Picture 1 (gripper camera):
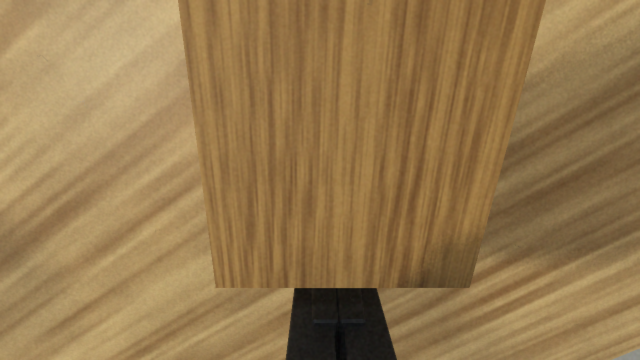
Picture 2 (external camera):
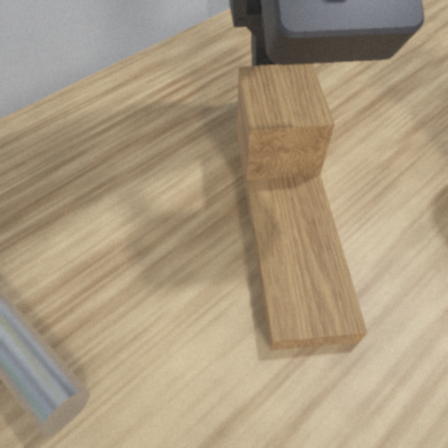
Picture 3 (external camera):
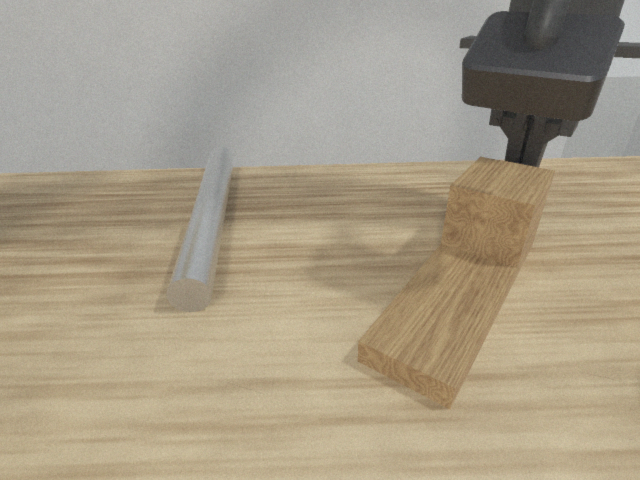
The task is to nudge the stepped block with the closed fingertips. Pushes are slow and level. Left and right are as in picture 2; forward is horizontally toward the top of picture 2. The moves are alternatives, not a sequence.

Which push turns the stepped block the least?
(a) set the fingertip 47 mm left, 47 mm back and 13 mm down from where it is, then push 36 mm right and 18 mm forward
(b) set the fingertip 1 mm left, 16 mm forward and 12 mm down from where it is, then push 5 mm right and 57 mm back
(b)

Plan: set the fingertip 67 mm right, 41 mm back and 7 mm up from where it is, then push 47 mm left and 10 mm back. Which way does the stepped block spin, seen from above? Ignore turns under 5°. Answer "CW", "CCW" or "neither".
CCW

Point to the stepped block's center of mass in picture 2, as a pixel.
[284, 165]

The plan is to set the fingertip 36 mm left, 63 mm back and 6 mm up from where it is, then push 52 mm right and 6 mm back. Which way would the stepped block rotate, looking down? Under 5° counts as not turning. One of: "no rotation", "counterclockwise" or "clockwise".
clockwise

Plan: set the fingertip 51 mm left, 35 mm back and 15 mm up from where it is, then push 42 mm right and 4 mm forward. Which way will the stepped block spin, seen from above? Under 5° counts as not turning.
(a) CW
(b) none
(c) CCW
a

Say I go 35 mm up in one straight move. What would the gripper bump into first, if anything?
Nothing

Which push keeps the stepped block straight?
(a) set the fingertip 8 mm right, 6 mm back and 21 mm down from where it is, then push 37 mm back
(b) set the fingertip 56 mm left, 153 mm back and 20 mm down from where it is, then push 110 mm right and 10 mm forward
(a)
